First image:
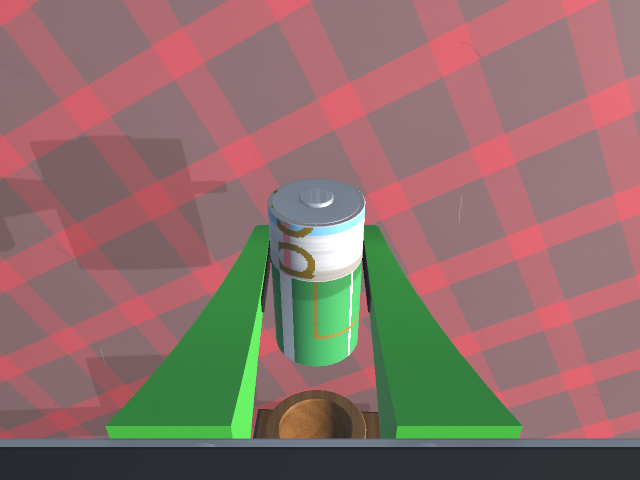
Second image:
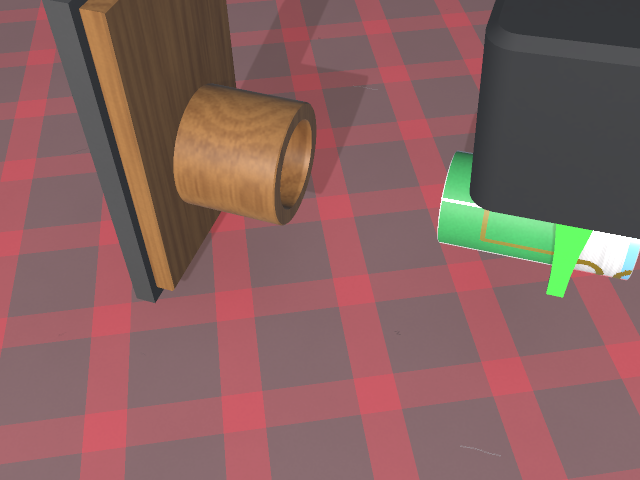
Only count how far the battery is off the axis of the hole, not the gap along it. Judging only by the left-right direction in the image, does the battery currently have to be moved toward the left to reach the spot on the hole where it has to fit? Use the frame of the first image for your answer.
Yes
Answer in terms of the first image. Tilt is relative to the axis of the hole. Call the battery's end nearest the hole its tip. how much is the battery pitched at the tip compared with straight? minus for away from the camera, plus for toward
-3°
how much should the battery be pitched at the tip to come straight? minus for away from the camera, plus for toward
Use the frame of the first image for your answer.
+3°
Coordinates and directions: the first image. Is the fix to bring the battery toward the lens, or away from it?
Away from the lens, 2 mm.
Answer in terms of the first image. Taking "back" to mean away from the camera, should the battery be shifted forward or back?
back
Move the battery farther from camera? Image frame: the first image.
Yes
